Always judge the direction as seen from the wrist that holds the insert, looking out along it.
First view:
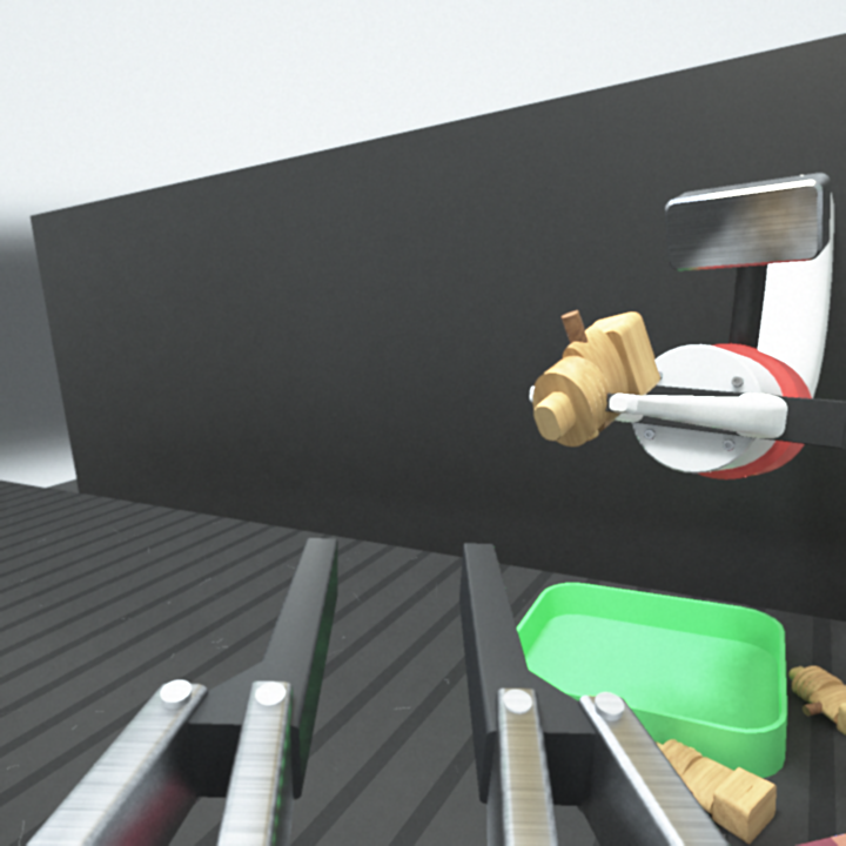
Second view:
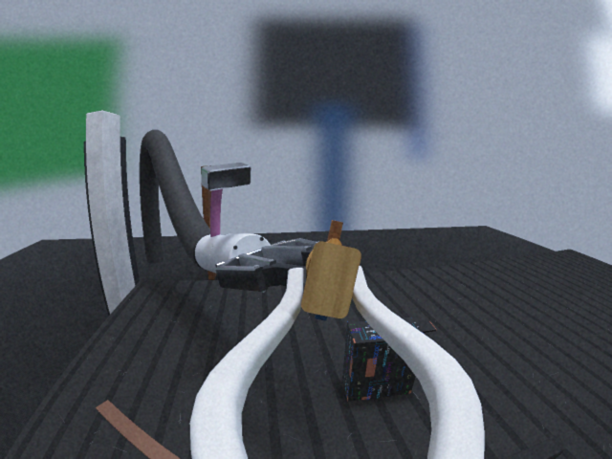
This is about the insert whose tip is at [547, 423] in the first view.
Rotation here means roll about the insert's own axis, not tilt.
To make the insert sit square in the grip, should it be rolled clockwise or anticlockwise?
anticlockwise

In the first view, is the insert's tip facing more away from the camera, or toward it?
toward

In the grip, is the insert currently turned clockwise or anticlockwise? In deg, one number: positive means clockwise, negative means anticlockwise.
14.7
